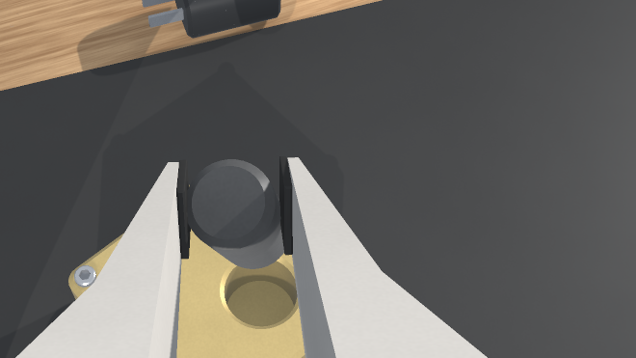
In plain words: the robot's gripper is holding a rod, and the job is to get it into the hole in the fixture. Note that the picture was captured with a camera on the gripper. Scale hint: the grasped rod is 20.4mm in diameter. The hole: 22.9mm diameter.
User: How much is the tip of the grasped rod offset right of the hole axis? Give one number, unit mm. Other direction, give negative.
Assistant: -2
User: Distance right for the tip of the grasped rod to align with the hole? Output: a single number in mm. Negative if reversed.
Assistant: 2
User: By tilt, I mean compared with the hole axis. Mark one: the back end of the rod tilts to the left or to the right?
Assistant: left
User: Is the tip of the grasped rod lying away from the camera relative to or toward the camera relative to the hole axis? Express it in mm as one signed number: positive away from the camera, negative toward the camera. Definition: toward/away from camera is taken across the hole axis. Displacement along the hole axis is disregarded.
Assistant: 0
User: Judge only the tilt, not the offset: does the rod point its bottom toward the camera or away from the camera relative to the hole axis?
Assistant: away
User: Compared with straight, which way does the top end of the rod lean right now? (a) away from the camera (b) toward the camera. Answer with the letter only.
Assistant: b
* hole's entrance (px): [260, 289]
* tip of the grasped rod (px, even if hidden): [254, 231]
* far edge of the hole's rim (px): [261, 255]
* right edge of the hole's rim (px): [297, 290]
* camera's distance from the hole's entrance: 25.5 cm
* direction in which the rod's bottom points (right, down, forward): [0.15, 0.27, 0.95]
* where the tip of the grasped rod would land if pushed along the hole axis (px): [253, 289]
